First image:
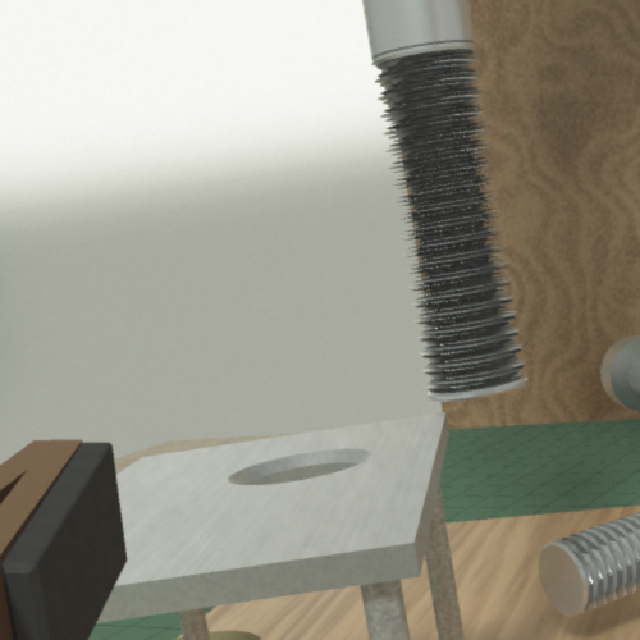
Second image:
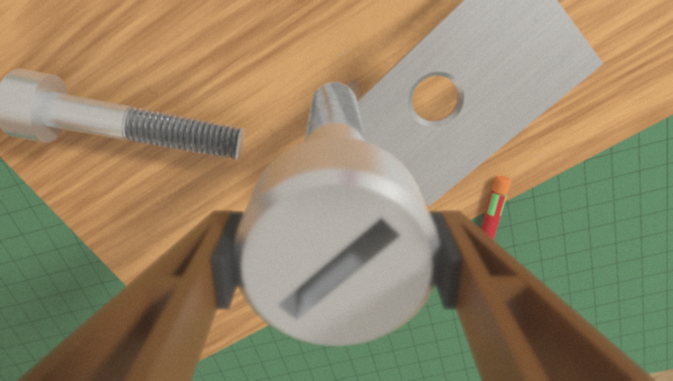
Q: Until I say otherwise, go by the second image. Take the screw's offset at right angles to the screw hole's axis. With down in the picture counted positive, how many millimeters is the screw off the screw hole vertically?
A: 1.1 mm
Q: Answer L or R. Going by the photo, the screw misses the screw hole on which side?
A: L
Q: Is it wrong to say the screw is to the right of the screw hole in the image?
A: Yes
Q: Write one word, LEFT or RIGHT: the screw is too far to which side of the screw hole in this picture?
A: LEFT
